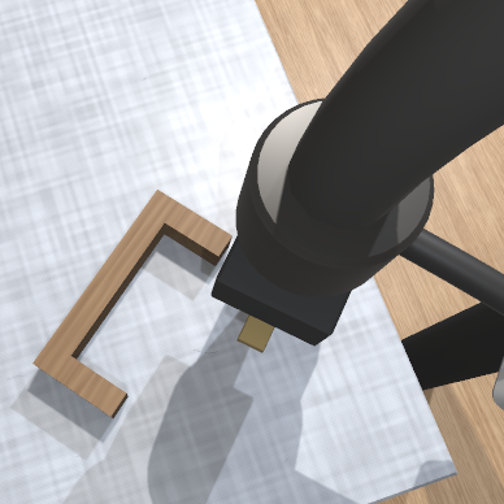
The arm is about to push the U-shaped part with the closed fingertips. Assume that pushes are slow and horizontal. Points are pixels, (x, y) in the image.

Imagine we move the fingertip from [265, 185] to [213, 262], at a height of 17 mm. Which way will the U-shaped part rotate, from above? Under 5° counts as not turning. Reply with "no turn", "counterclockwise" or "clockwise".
clockwise

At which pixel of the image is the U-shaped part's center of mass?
[123, 293]

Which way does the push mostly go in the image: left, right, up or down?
down
